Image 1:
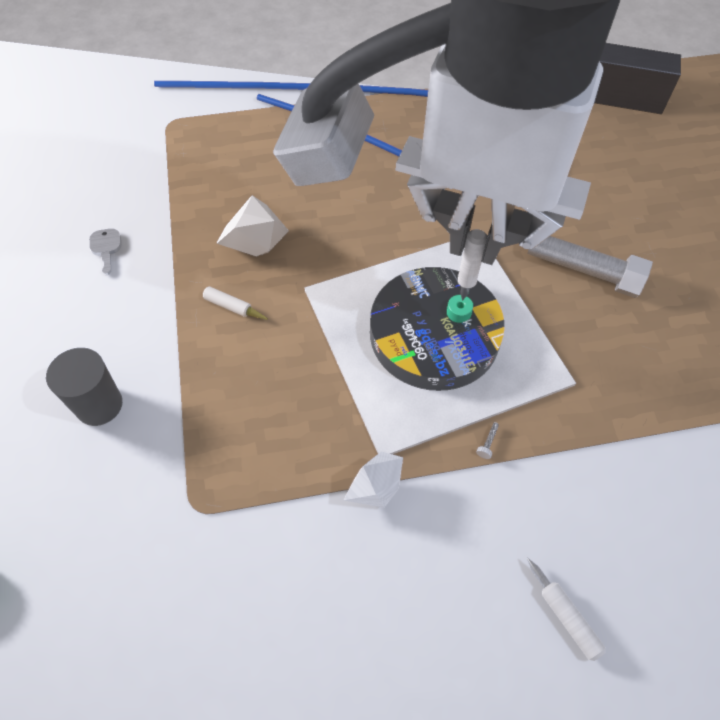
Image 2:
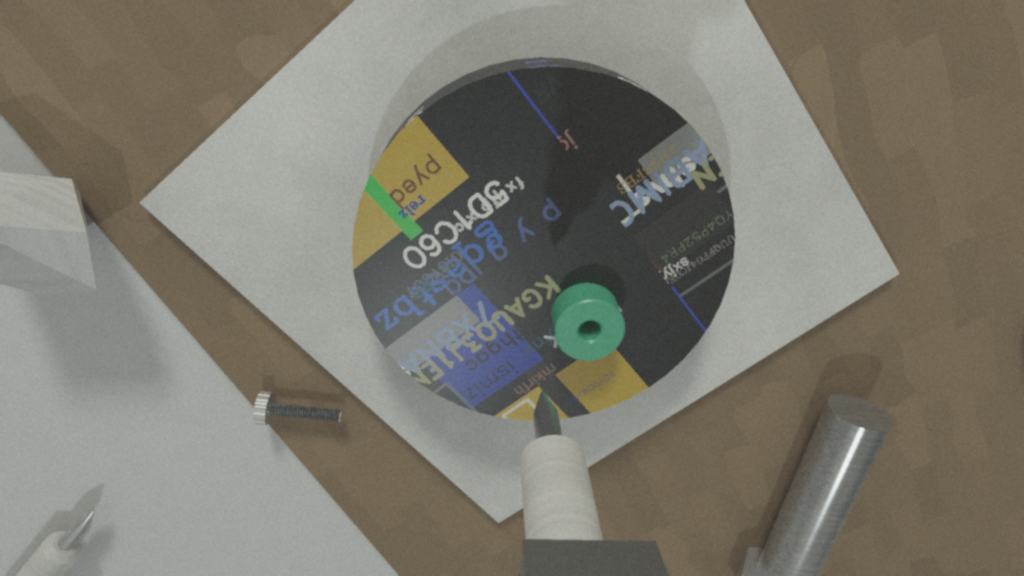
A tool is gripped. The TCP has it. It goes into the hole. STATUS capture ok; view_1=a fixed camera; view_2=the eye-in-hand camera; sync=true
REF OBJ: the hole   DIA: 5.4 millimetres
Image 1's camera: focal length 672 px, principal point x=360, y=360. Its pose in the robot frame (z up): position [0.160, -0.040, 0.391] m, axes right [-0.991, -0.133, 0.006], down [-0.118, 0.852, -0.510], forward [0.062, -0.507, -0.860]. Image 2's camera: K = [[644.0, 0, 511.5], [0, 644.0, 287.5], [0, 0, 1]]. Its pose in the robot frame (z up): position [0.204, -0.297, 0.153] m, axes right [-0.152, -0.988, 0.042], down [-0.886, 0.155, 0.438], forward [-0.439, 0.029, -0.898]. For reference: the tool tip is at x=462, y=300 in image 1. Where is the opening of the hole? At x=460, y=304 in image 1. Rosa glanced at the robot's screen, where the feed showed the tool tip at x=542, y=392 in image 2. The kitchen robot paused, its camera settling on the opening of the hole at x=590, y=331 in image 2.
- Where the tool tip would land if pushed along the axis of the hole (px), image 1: x=457, y=320
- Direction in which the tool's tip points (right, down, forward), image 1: [-0.01, 0.51, 0.86]
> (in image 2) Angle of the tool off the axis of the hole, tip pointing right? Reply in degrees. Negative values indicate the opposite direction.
0
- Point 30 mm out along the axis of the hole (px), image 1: x=467, y=277
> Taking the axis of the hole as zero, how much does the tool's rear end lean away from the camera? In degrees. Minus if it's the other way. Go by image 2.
0
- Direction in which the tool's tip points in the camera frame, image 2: [-0.04, -0.44, 0.90]
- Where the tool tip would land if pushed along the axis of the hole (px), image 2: x=534, y=335
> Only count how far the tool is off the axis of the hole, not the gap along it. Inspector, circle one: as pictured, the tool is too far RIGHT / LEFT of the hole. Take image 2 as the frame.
Left
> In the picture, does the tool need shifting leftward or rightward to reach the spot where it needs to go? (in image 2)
It needs shifting rightward.
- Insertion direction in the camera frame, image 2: [-0.04, -0.44, 0.90]
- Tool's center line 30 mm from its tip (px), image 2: x=558, y=500
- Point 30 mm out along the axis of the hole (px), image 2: x=613, y=408
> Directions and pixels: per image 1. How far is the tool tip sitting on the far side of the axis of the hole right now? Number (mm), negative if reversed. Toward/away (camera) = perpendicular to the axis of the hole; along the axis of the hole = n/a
-13.3
